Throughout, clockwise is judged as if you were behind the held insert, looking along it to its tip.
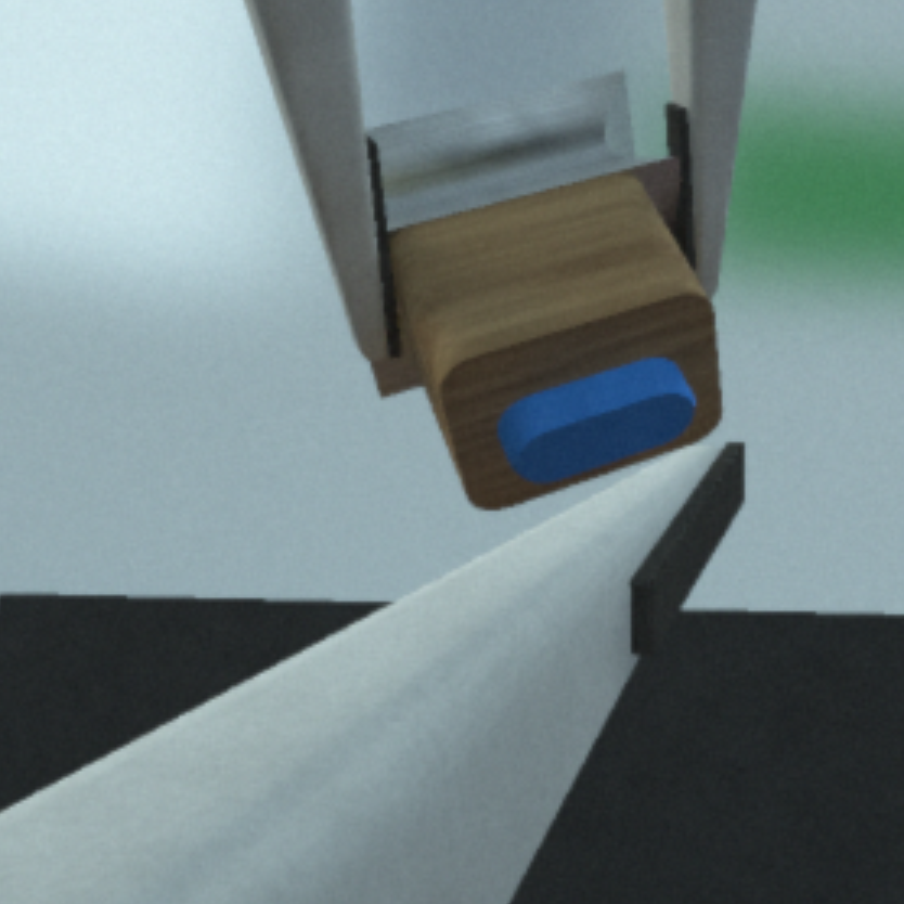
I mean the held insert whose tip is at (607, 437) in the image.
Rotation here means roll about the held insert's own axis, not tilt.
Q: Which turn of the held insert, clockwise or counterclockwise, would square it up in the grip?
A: Counterclockwise
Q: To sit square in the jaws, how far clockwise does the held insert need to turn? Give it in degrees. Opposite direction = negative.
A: -10
